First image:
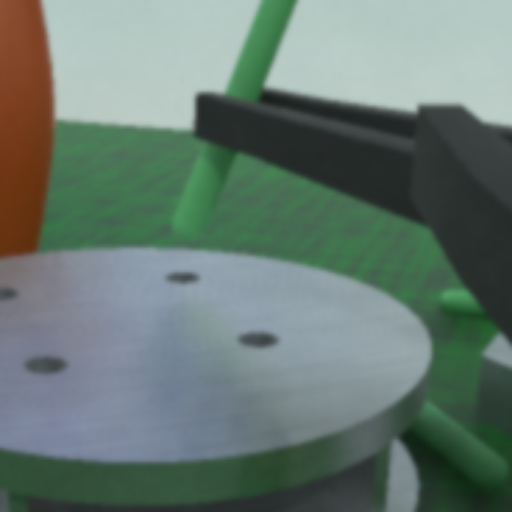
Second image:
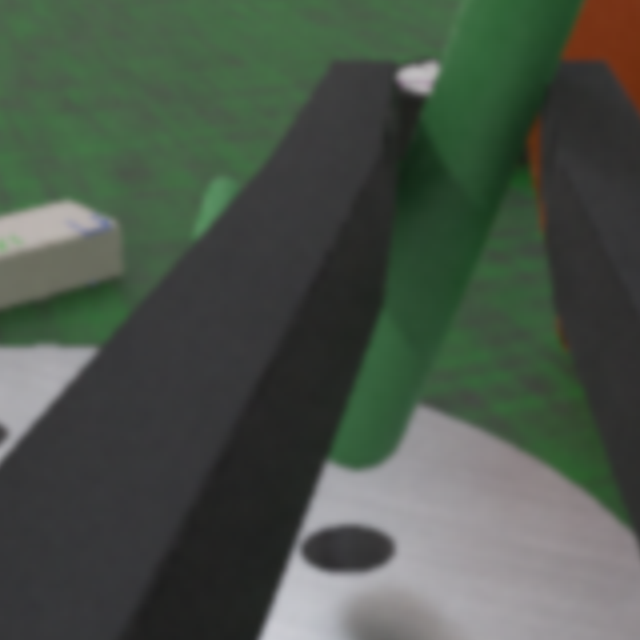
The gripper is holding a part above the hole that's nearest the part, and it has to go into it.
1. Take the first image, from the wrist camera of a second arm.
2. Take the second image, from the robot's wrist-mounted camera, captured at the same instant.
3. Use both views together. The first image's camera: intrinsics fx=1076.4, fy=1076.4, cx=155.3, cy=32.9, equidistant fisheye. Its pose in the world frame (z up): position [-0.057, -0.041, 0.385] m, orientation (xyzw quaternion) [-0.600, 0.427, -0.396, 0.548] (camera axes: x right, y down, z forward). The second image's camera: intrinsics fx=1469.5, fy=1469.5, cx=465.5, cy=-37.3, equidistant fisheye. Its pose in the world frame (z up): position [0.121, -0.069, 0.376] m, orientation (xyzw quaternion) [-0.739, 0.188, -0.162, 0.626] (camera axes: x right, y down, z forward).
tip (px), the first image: [183, 240]
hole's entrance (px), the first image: [182, 277]
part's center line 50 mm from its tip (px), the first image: [267, 30]
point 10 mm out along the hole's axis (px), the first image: [183, 234]
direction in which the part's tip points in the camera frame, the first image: [-0.37, 0.93, 0.00]
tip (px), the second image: [344, 457]
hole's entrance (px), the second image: [347, 548]
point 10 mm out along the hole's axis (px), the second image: [344, 443]
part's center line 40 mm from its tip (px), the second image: [516, 20]
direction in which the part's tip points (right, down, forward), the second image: [-0.33, 0.88, 0.33]
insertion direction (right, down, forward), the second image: [0.00, 0.99, 0.16]
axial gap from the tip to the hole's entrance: 8.7 mm
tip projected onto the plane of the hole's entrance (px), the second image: [347, 548]
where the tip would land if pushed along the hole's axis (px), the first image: [182, 277]

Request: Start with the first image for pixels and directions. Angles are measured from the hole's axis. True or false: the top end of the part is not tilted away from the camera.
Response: False

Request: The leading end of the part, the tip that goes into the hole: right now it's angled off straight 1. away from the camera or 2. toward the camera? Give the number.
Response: 2

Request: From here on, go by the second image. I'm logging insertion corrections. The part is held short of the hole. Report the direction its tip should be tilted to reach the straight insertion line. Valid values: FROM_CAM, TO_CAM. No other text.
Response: TO_CAM

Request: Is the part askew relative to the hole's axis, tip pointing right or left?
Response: left
